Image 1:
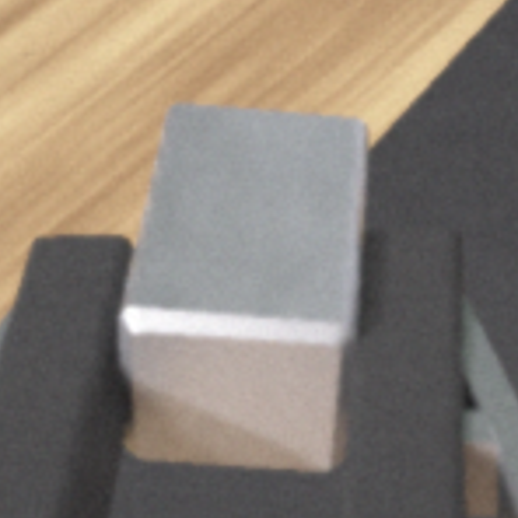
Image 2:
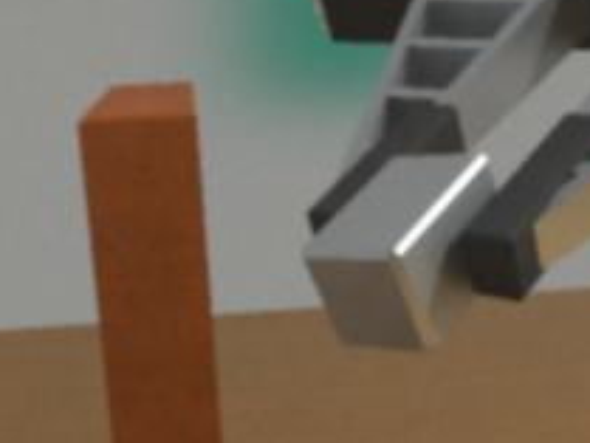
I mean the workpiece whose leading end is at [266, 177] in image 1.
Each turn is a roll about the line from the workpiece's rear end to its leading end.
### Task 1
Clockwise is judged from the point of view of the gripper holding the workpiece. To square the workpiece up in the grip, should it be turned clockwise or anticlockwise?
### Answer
Anticlockwise
